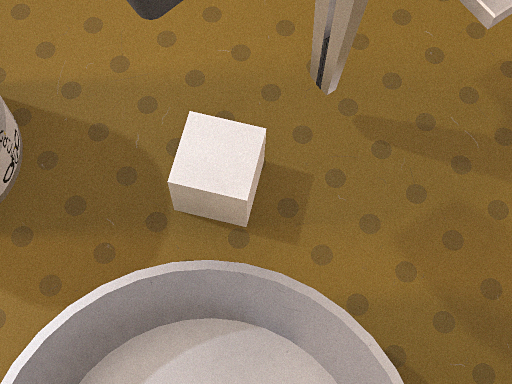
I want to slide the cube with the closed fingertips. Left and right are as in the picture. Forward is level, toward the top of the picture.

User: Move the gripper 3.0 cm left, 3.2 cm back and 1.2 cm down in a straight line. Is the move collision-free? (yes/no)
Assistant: no
